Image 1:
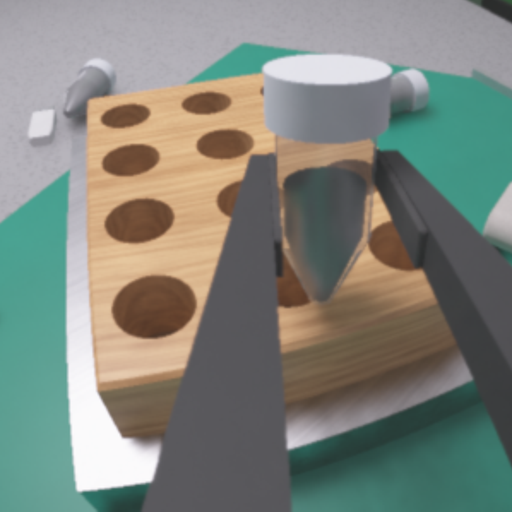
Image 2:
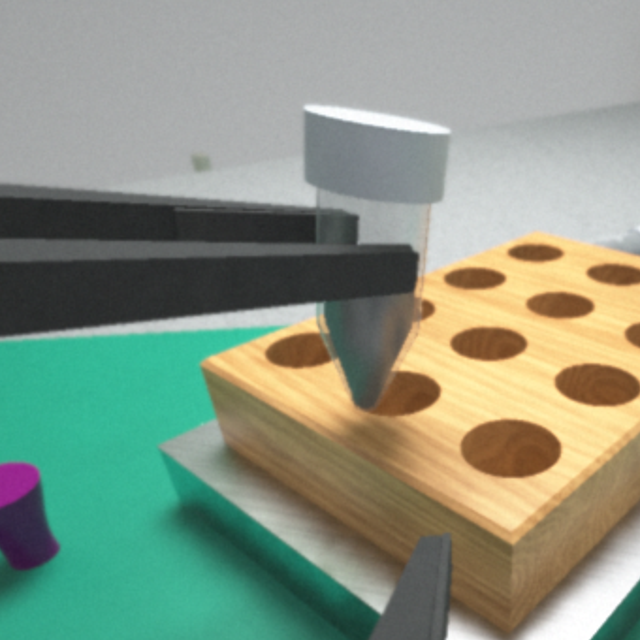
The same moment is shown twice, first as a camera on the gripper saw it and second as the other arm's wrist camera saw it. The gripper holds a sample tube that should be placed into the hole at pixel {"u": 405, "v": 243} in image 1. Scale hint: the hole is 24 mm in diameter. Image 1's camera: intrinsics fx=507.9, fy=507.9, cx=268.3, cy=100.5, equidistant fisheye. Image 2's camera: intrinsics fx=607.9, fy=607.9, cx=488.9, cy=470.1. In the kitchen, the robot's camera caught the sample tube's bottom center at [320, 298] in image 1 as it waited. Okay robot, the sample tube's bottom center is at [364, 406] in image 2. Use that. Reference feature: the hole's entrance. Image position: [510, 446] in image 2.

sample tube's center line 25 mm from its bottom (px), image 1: [323, 218]
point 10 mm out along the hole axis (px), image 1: [410, 219]
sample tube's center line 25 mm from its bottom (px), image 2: [369, 307]
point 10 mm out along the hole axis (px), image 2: [512, 410]
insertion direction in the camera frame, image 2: [-0.01, 0.79, 0.61]
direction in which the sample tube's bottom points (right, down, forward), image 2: [-0.15, 0.83, 0.53]
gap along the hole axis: 4.0 mm
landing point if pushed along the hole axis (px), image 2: [366, 420]
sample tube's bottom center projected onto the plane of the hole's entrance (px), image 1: [319, 308]
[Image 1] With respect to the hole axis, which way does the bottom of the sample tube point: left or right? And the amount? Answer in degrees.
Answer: 2 deg right
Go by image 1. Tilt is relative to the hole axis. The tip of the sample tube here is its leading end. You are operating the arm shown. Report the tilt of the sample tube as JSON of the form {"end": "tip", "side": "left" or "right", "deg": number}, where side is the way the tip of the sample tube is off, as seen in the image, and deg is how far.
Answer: {"end": "tip", "side": "right", "deg": 2}
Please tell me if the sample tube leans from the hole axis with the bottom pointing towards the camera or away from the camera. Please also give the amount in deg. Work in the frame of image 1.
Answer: 10 deg towards
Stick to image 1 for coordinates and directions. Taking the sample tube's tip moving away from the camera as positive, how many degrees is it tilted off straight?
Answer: -10°
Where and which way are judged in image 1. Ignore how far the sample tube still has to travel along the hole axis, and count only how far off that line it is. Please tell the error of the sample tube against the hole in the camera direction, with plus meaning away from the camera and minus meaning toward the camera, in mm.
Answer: -30.4 mm
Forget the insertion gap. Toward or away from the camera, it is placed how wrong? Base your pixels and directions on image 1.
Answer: Too much toward the camera
